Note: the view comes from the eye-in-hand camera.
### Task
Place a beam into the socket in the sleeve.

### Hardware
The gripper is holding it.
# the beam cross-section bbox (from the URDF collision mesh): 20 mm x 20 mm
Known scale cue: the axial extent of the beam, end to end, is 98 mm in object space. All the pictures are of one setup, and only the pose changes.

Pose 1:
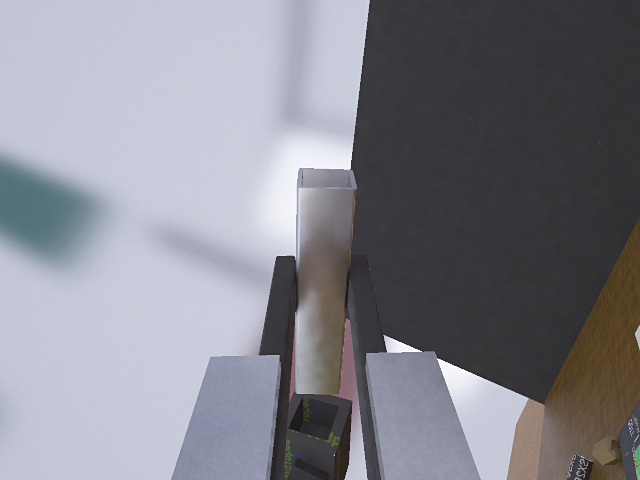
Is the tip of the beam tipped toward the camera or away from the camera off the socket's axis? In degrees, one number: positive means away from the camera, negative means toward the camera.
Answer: 0
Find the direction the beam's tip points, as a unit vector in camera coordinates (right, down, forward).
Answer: [-0.04, 0.87, 0.48]

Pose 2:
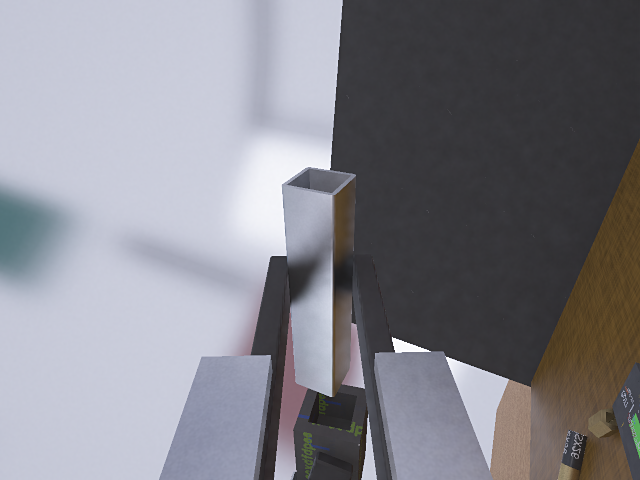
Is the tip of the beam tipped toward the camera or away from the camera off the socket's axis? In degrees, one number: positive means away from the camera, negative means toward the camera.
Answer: 2
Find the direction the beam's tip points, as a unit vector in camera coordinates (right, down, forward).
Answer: [0.01, 0.86, 0.51]
